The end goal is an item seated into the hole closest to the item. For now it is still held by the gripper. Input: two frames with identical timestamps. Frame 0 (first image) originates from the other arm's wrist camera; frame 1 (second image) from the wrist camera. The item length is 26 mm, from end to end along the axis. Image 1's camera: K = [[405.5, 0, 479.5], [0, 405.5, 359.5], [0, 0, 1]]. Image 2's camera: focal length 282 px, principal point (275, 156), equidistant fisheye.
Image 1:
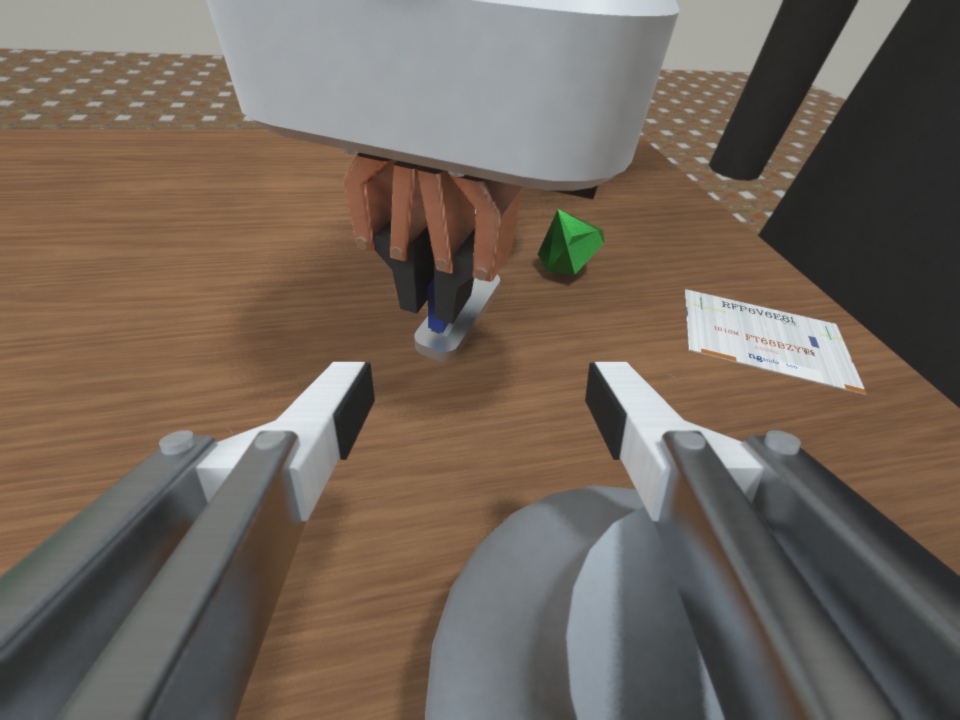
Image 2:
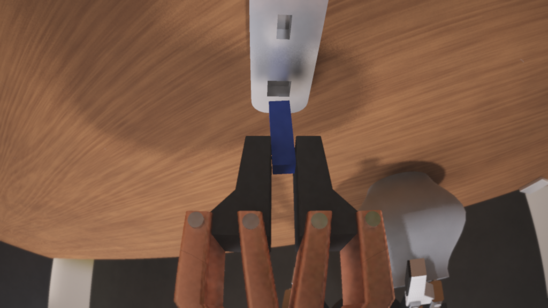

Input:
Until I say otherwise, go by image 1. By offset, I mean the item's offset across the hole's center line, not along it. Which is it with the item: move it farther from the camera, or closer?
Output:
Move it farther from the camera, 3.7 mm.
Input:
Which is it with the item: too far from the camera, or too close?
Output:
Too close to the camera, 3.7 mm.
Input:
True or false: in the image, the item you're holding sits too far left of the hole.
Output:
True
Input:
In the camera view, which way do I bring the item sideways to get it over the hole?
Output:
To the right
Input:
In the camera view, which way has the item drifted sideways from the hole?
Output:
To the left
